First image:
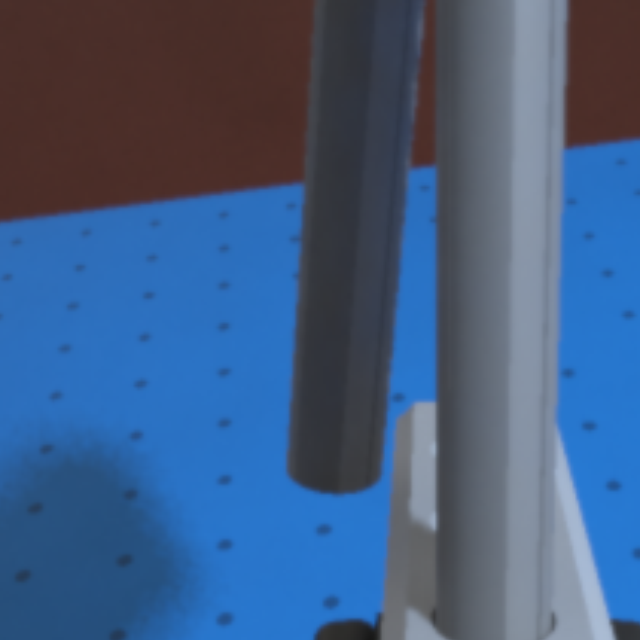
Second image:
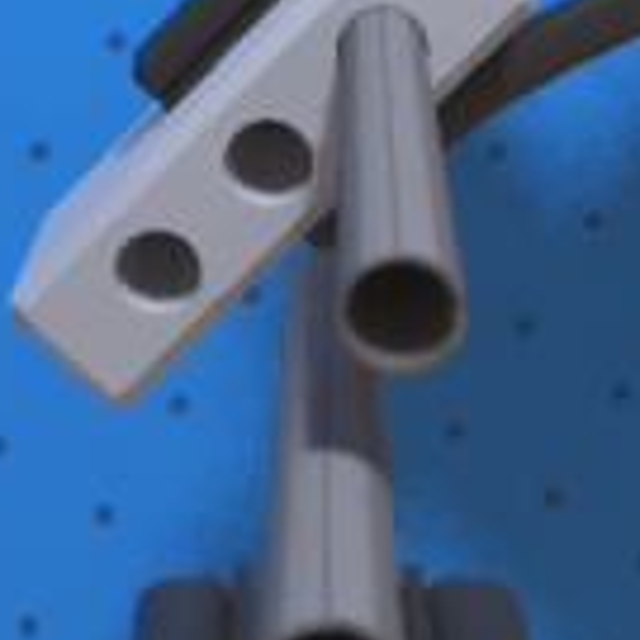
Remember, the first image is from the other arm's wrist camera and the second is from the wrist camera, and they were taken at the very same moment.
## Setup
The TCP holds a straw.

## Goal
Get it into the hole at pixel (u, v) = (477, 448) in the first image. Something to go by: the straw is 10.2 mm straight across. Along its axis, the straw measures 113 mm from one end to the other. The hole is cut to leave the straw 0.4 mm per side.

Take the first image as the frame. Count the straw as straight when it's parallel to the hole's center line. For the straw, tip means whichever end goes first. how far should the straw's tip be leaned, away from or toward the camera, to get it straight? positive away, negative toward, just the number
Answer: -6°

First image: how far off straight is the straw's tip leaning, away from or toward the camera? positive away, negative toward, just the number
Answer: +6°

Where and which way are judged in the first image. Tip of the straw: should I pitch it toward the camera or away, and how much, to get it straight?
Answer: Toward, 6°

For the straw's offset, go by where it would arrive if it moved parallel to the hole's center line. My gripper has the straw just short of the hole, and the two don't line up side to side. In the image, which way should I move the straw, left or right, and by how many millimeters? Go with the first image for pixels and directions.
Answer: Right, 15.9 mm

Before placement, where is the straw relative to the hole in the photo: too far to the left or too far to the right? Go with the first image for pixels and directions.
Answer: It's too far to the left.

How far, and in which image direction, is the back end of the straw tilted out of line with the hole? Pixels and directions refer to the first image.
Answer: 5° to the right

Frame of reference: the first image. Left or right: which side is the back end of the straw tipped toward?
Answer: Right

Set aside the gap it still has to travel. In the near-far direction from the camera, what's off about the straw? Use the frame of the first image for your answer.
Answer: It's too near the camera.

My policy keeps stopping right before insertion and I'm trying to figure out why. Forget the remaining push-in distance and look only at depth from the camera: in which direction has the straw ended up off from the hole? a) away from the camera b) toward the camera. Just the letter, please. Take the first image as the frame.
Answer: b
